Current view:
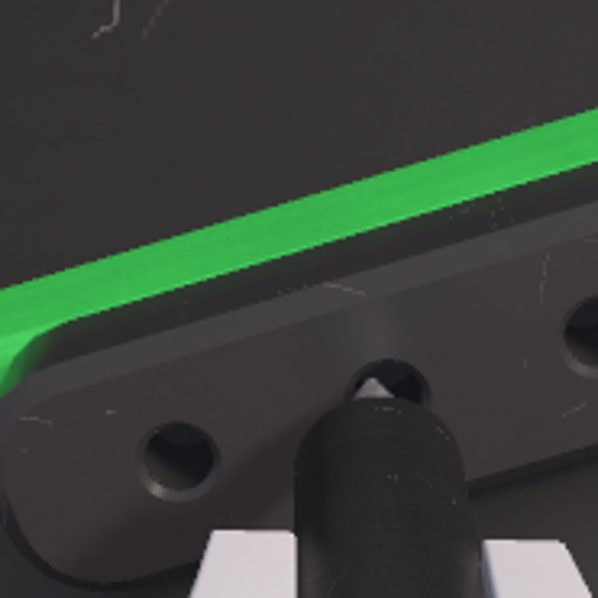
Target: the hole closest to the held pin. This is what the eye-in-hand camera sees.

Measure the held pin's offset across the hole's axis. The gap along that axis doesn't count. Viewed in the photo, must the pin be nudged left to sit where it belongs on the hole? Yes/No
No
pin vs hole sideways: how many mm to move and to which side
1 mm, right
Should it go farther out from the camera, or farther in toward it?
Farther out from the camera, 2 mm.
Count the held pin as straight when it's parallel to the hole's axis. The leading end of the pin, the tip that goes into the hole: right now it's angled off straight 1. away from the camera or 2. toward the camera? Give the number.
2
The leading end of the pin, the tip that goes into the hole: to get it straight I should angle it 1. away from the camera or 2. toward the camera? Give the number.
1
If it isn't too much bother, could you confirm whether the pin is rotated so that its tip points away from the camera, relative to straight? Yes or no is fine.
No
